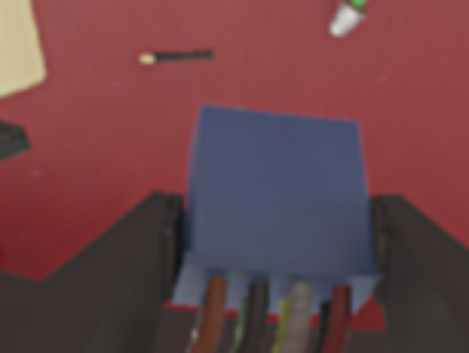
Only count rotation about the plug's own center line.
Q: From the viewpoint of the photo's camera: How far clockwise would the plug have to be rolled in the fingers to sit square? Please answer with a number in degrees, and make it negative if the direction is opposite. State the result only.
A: -12
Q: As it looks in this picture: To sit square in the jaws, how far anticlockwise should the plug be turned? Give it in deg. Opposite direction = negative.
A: 12
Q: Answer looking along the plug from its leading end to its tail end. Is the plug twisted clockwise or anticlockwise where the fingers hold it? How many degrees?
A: Anticlockwise, 12°
